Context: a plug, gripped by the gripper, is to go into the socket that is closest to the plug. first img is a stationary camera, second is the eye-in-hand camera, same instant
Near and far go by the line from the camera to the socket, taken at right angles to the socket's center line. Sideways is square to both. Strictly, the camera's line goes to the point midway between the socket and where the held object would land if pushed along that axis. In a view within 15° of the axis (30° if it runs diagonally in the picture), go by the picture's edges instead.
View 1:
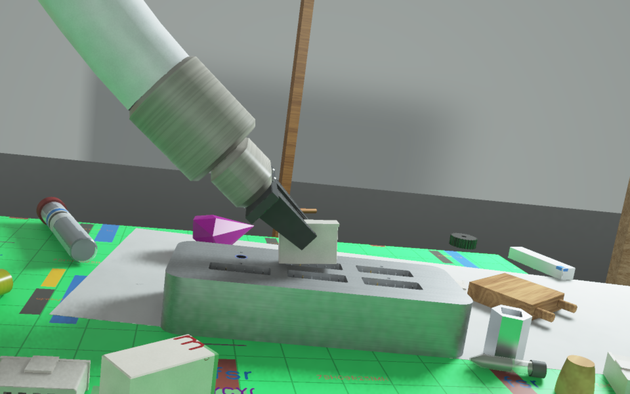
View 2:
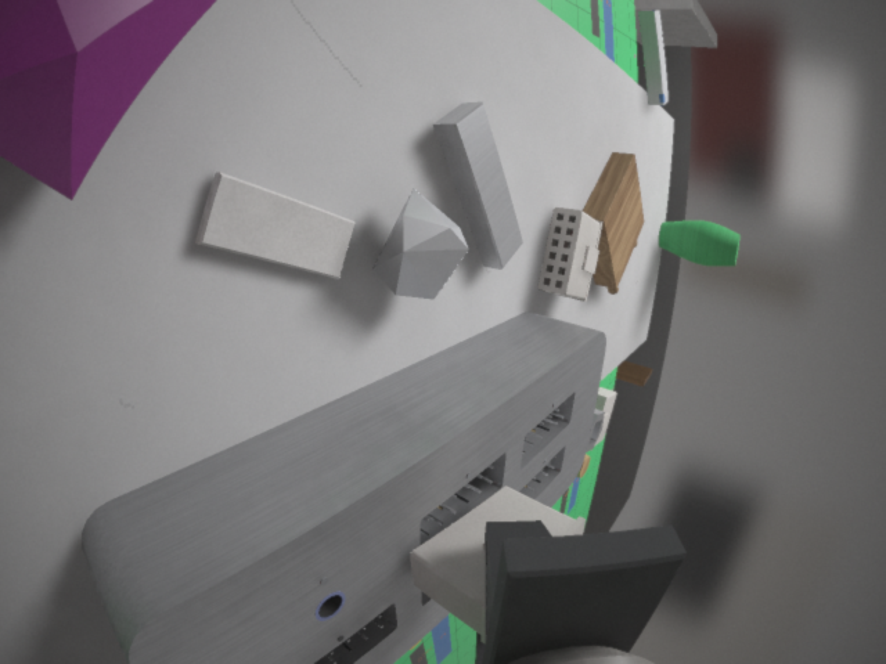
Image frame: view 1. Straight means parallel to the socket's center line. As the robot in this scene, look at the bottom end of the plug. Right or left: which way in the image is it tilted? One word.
right

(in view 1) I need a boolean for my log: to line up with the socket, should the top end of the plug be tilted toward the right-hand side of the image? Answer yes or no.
yes

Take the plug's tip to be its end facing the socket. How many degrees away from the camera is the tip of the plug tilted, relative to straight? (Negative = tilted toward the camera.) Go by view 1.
-3.7°

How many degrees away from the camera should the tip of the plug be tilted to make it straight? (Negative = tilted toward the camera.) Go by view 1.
3.7°

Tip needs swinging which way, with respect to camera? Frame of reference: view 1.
Away from the camera.

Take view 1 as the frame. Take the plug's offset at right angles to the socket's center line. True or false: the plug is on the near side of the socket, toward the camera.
True

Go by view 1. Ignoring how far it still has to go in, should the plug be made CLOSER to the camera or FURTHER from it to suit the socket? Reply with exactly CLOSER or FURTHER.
FURTHER

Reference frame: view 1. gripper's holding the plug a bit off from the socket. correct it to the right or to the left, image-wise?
to the right

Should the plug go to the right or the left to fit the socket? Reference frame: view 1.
It should go to the right.
